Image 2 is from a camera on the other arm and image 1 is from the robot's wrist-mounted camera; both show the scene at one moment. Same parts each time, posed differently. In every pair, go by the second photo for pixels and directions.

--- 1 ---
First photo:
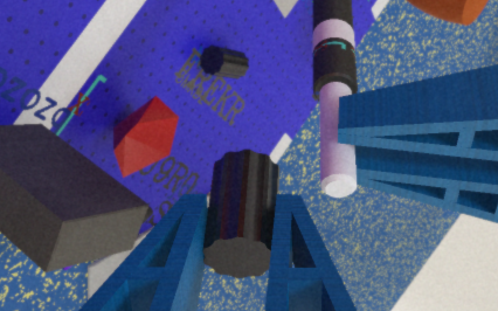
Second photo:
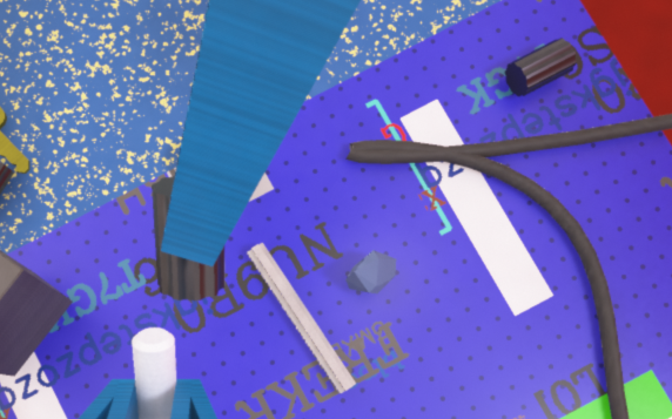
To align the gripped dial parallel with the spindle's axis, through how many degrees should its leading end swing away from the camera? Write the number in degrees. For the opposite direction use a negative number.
0
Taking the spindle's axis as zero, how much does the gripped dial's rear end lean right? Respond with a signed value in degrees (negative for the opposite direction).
0
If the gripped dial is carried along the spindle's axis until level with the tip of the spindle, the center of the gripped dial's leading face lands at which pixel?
[191, 286]

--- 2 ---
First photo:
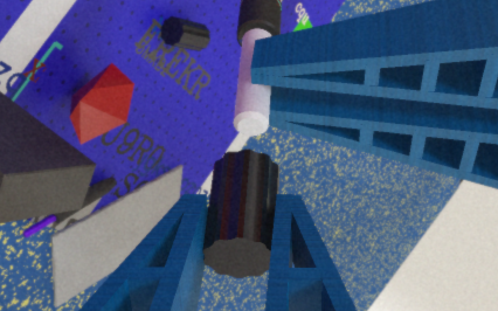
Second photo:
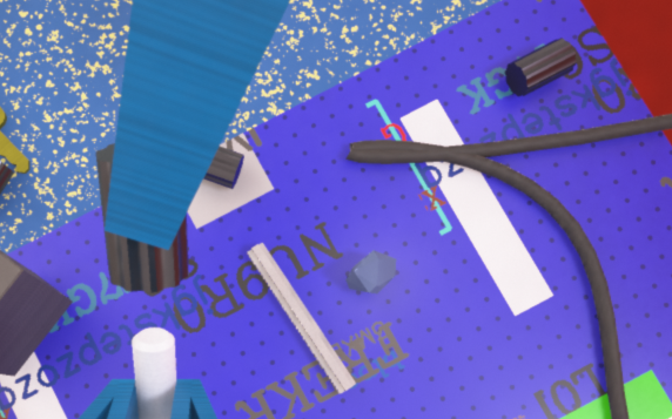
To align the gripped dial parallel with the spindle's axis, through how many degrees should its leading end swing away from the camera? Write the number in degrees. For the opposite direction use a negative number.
0
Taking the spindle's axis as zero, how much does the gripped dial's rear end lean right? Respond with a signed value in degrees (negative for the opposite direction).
0
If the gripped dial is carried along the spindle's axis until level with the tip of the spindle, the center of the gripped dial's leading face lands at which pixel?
[153, 335]

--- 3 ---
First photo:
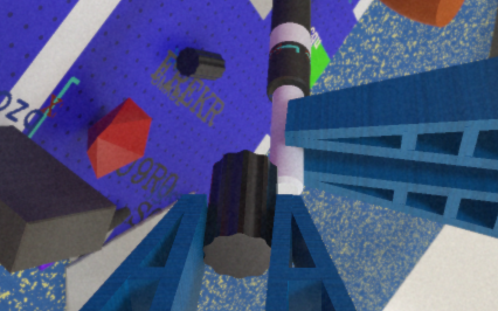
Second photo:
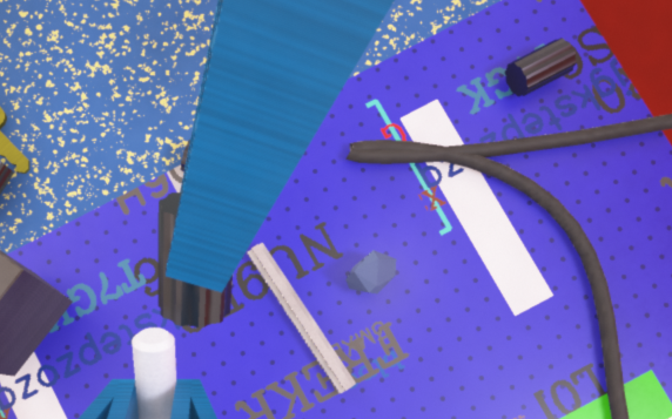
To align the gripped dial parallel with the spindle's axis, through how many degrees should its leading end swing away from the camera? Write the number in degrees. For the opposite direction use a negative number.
-1
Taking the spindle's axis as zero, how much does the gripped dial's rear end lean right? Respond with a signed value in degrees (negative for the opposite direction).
3
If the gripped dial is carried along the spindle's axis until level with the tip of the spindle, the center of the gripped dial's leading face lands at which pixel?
[194, 313]
